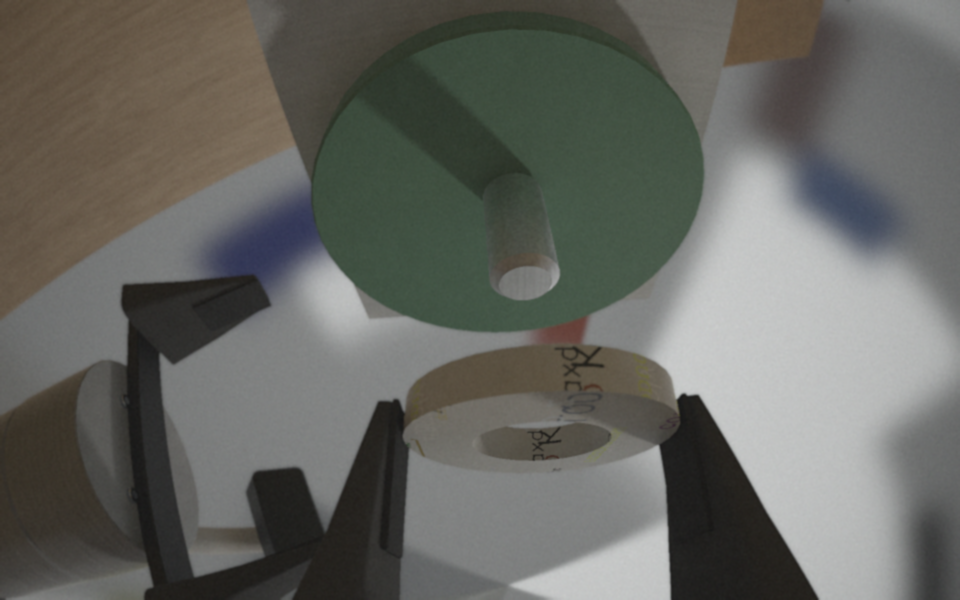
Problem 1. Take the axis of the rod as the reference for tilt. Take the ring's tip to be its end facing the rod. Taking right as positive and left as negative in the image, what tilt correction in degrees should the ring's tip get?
-4°
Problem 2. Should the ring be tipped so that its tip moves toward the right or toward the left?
Its tip should move toward the left.
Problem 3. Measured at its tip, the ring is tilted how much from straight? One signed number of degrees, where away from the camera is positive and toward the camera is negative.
-2°
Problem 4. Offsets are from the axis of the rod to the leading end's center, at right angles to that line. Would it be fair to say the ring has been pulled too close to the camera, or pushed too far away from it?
pushed
